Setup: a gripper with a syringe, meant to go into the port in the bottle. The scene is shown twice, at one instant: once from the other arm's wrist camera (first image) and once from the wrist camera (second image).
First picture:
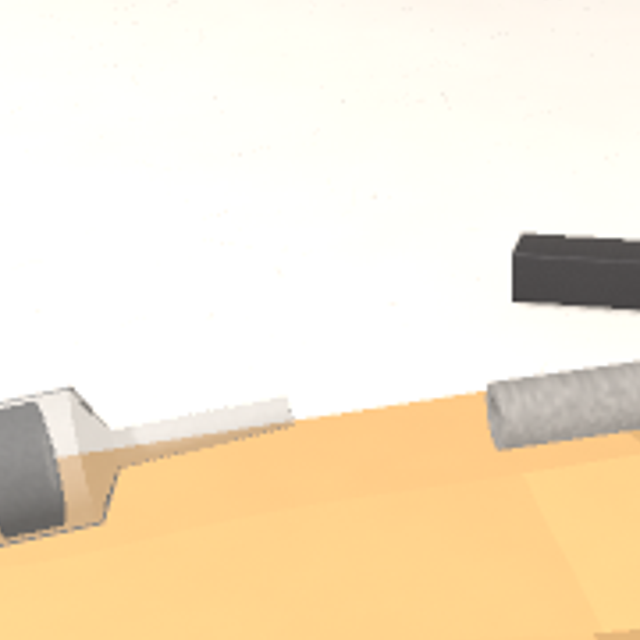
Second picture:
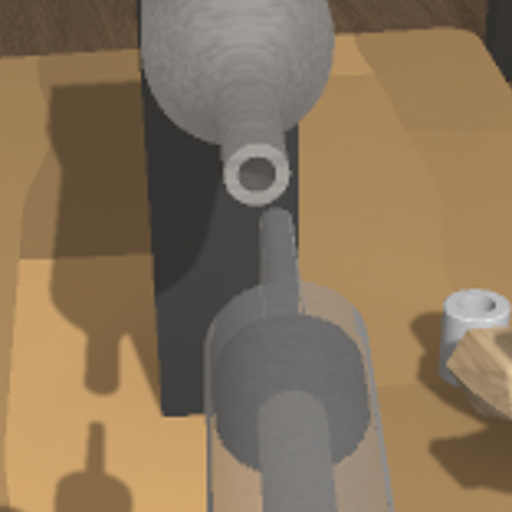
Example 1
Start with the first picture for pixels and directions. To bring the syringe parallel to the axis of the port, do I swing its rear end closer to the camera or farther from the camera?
closer
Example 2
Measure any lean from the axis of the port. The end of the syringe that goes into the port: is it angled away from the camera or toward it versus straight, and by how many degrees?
Toward the camera, 4°
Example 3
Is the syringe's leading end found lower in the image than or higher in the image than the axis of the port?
higher
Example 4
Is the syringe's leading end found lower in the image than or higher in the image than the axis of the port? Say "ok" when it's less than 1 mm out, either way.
higher
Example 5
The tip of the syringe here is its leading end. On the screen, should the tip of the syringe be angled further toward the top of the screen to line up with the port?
No
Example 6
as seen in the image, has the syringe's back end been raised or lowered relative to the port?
it's been lowered.
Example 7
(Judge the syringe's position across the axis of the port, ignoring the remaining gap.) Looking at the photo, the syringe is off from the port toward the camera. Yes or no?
Yes
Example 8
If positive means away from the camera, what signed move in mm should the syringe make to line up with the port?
+2.9 mm
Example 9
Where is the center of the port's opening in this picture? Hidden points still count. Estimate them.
x=494, y=416
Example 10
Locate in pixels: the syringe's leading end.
x=290, y=411
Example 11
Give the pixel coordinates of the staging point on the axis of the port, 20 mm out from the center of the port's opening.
x=315, y=442
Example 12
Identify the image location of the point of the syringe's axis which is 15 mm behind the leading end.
x=150, y=441
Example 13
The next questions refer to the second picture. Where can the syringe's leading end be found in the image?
x=276, y=222
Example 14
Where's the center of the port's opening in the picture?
x=256, y=174
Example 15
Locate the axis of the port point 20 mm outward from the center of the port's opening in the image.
x=268, y=253
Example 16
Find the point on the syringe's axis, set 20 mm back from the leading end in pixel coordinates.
x=285, y=337
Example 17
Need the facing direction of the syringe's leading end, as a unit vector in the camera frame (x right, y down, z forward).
[0.02, -0.67, 0.74]
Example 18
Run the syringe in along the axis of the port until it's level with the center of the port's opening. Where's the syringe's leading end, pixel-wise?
x=261, y=136
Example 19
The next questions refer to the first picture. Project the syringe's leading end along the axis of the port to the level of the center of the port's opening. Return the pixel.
x=495, y=381
